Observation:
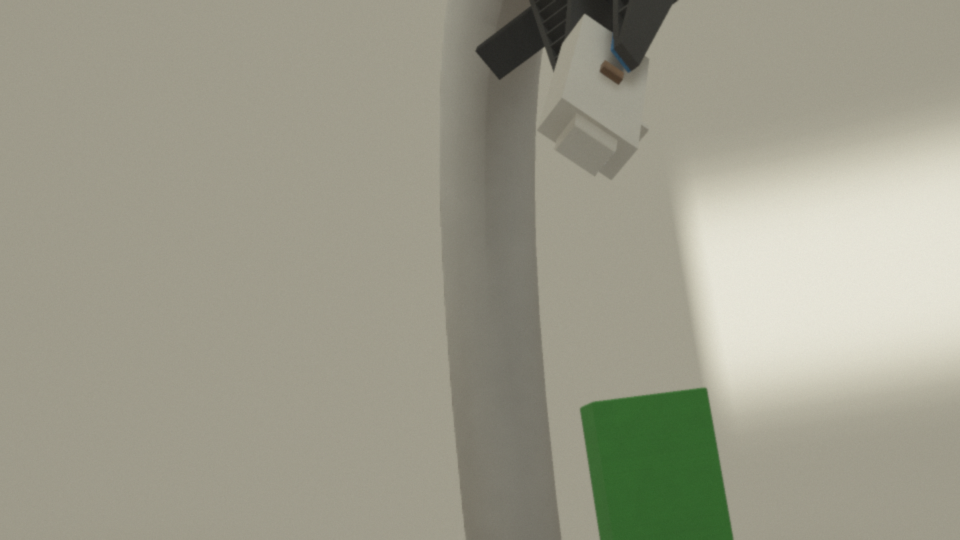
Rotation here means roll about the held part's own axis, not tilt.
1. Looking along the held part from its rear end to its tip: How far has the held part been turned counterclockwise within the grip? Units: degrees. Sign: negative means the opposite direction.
-17

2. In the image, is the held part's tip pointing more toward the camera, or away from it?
toward

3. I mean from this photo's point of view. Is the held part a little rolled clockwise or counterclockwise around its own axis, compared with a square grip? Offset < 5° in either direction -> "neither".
counterclockwise

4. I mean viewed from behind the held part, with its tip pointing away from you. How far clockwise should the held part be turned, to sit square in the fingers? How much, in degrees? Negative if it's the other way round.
-17

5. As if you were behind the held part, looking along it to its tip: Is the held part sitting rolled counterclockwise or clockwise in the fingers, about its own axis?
clockwise
